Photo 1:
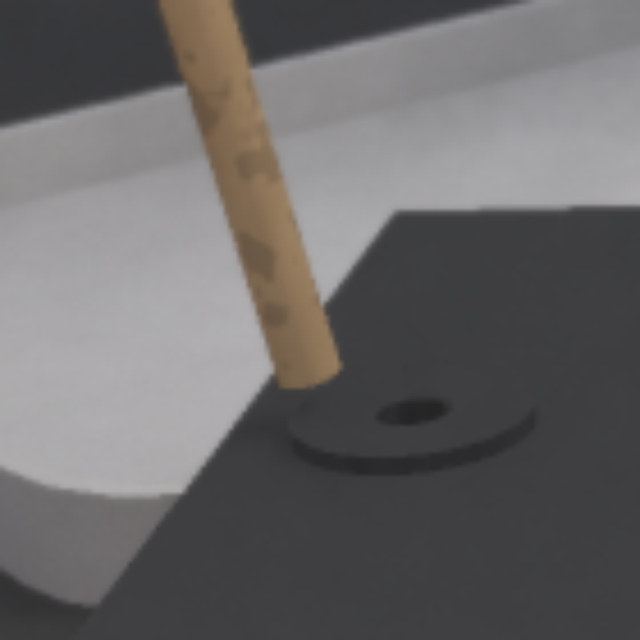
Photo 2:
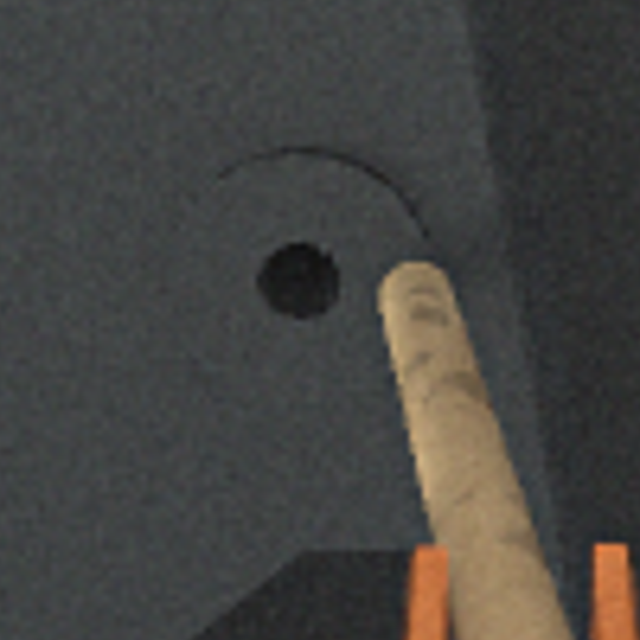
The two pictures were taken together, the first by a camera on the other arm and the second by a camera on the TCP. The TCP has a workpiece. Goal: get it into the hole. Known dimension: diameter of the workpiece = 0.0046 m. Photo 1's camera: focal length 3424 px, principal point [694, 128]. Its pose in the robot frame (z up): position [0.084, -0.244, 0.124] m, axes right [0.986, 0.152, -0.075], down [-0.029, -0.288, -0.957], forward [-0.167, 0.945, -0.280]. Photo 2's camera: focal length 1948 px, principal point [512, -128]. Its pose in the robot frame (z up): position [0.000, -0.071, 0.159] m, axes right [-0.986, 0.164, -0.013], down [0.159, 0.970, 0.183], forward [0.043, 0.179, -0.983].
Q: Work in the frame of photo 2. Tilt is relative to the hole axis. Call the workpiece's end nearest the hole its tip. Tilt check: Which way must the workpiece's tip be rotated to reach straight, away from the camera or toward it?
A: The tip must be rotated 7° toward the camera.

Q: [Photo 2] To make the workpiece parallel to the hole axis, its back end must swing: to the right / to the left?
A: left

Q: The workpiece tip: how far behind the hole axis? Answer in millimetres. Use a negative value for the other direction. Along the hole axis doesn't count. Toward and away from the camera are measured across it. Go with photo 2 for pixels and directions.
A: -2

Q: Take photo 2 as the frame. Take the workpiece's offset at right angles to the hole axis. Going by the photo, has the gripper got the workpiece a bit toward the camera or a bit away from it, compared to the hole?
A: A bit toward the camera, 2 mm.

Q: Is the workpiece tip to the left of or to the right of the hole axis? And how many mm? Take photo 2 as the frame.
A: 7 mm right
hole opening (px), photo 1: [412, 410]
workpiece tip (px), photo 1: [309, 375]
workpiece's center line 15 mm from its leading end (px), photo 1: [249, 181]
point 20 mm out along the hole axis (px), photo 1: [383, 139]
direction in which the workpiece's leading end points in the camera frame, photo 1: [0.24, 0.92, 0.30]
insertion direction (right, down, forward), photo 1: [0.08, 0.96, 0.28]
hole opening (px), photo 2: [300, 282]
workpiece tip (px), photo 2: [415, 296]
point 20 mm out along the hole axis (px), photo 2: [256, 424]
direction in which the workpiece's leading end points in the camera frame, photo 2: [-0.14, -0.10, 0.99]
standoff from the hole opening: 2 mm
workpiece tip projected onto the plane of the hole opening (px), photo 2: [417, 282]
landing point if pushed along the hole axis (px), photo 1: [313, 405]

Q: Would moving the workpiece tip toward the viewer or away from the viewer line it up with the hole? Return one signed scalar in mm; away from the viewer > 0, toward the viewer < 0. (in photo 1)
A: -3

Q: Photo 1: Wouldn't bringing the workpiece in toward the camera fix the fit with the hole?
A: Yes
